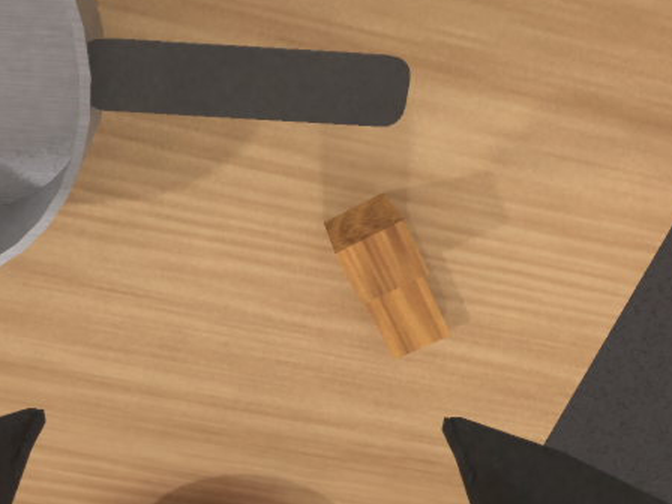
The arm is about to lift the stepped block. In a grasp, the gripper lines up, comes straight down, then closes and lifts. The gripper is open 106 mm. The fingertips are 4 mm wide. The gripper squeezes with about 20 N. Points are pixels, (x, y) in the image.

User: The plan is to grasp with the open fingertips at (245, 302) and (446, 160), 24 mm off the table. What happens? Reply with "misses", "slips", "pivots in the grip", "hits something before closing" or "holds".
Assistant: holds
